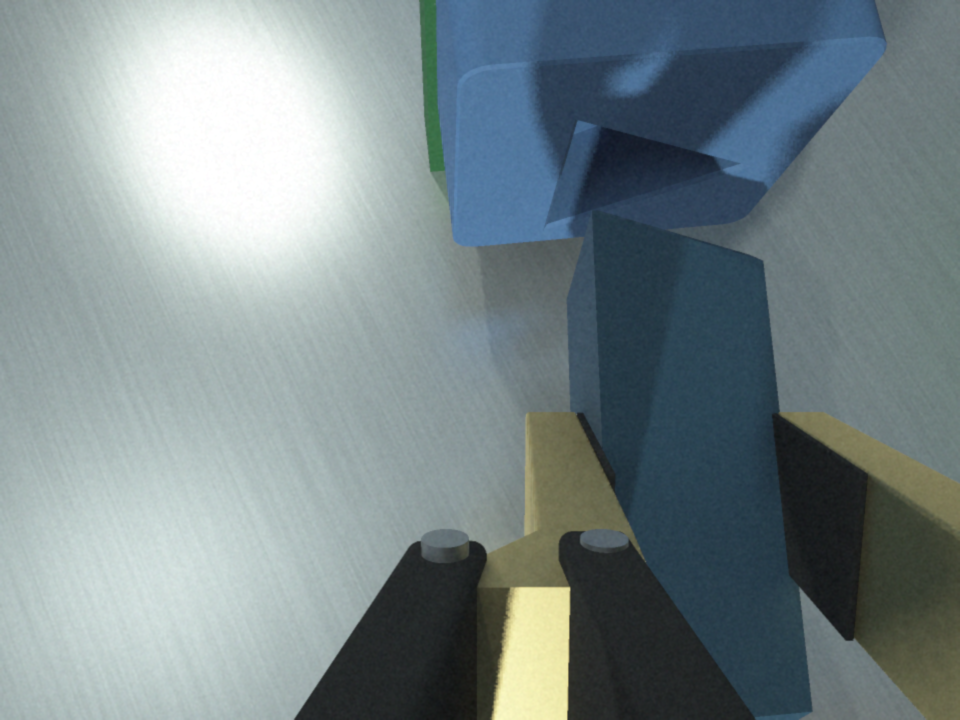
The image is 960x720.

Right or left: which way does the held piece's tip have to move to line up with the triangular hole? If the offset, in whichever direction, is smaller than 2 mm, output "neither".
neither

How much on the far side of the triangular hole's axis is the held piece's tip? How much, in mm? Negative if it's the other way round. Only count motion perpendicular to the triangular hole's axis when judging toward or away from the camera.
-1.3

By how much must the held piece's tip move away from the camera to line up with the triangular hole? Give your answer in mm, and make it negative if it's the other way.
1.3

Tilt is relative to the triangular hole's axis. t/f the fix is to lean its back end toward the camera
false

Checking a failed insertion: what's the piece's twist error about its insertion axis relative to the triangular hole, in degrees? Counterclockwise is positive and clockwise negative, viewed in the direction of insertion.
2°

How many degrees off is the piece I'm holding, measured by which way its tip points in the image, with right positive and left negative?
6°

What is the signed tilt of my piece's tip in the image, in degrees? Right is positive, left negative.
6°
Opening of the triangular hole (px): [622, 177]
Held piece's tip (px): [639, 254]
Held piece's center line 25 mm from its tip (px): [647, 386]
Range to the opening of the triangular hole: 16.0 cm
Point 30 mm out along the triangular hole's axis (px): [648, 327]
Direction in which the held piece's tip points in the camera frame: [0.00, -0.96, 0.29]
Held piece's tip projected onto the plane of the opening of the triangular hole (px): [624, 173]
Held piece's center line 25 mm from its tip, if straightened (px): [662, 386]
